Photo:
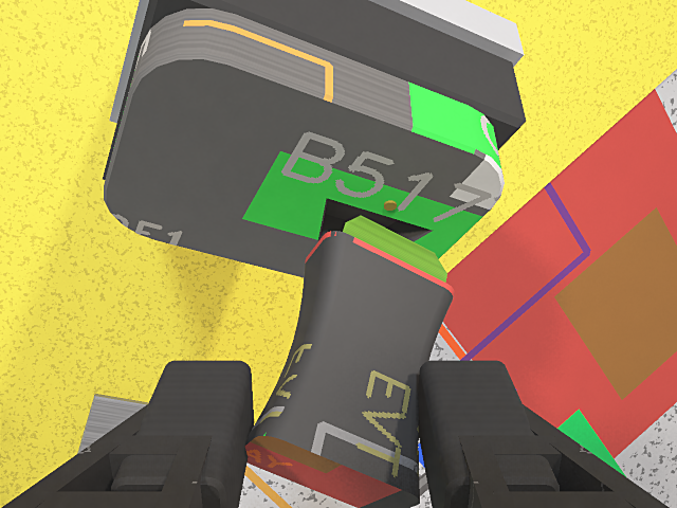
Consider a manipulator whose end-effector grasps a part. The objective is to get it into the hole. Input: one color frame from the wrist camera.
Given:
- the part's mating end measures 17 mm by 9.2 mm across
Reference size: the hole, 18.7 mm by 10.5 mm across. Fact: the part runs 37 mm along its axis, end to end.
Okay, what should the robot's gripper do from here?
Swing the part's tail end 14° to the right and 4° further from the camera, pivoting on its leading end. Move the part 3.4 mm to the left and 6.0 mm further from the camera. Then guide it straight in.
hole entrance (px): [365, 233]
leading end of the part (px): [387, 245]
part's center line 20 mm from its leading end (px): [358, 357]
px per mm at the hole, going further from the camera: 3.6
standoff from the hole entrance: 7.1 mm
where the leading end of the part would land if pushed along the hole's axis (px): [385, 209]
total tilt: 14°
